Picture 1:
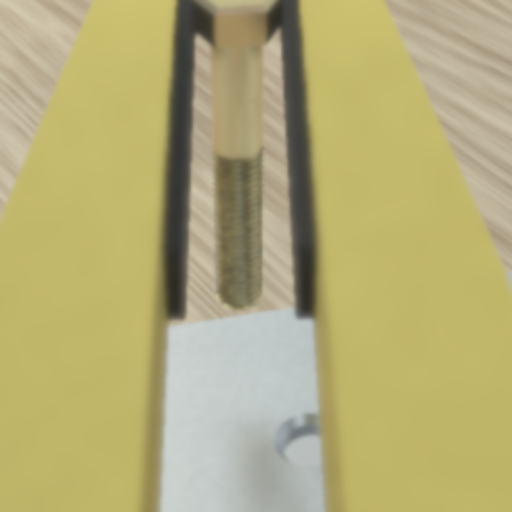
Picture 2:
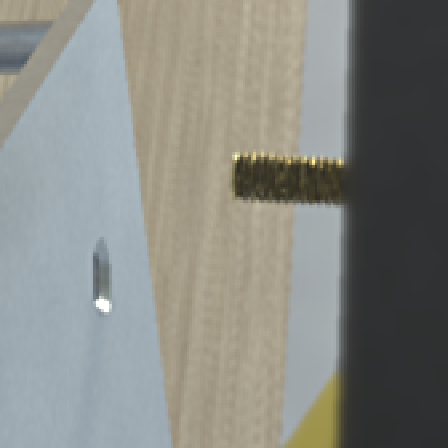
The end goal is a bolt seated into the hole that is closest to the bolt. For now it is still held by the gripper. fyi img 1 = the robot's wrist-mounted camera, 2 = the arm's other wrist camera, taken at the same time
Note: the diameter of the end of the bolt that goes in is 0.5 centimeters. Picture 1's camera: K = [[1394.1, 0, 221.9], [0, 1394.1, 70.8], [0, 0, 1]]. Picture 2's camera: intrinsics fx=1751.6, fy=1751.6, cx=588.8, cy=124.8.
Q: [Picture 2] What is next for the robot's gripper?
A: Swing the bolt's rear end 6° up in the image and 2° away from the camera, pivoting on its tip. Shift the bolt 8.9 mm down in the image and 8.1 mm toward the camera. Then guide it straight in.
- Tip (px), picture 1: (239, 294)
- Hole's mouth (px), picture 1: (309, 439)
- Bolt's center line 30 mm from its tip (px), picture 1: (236, 60)
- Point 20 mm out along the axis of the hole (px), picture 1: (294, 290)
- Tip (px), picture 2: (234, 175)
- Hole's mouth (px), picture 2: (102, 277)
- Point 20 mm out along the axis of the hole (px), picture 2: (324, 267)
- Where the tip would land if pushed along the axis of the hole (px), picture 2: (118, 180)
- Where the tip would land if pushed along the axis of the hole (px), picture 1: (249, 371)
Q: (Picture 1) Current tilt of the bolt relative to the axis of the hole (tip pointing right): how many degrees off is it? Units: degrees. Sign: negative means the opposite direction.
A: -5
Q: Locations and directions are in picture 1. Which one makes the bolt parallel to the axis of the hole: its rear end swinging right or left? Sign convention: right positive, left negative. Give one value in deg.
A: -5
